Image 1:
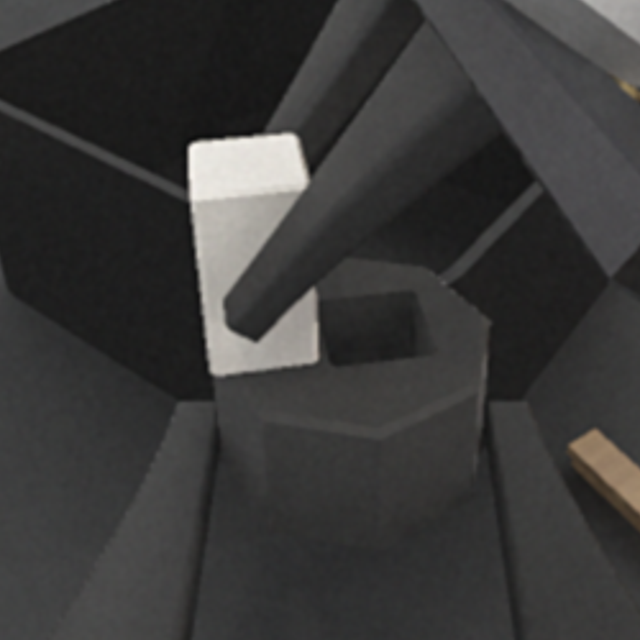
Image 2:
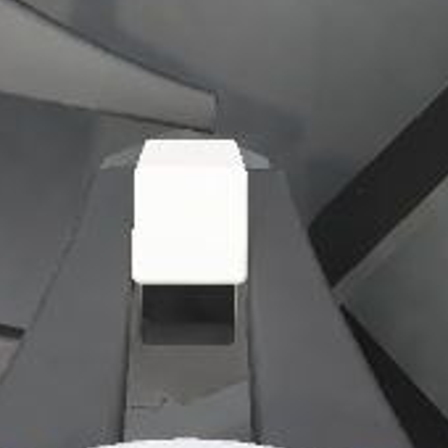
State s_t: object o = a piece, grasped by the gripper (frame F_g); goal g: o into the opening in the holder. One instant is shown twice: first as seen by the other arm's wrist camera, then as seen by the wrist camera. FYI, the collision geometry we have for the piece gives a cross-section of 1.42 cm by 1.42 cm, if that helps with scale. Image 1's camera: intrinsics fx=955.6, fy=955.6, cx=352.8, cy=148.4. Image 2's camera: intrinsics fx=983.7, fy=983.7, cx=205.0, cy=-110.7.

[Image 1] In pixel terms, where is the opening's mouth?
(374, 326)

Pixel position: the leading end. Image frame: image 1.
(261, 337)

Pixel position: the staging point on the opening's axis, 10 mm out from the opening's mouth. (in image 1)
(374, 267)

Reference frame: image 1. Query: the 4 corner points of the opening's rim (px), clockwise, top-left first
(314, 300), (414, 289), (439, 354), (329, 368)

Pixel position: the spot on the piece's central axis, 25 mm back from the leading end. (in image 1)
(248, 180)

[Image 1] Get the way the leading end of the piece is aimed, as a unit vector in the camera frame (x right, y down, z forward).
[0.02, 0.88, 0.47]

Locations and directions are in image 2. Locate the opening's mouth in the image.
(188, 293)

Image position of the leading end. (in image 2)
(190, 186)

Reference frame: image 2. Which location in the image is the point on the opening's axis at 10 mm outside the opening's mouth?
(187, 314)

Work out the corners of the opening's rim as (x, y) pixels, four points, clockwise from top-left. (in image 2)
(139, 242), (237, 243), (236, 345), (138, 344)

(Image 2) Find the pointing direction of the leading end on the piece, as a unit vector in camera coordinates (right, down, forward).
[-0.01, 0.12, 0.99]

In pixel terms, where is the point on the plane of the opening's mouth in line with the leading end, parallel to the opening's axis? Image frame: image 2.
(190, 186)

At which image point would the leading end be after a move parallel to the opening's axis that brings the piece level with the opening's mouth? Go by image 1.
(261, 339)

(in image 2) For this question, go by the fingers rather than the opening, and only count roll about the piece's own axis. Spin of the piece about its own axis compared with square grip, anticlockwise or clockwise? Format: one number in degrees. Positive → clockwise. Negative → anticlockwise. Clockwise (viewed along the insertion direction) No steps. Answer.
0

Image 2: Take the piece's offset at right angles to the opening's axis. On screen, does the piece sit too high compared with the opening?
Yes
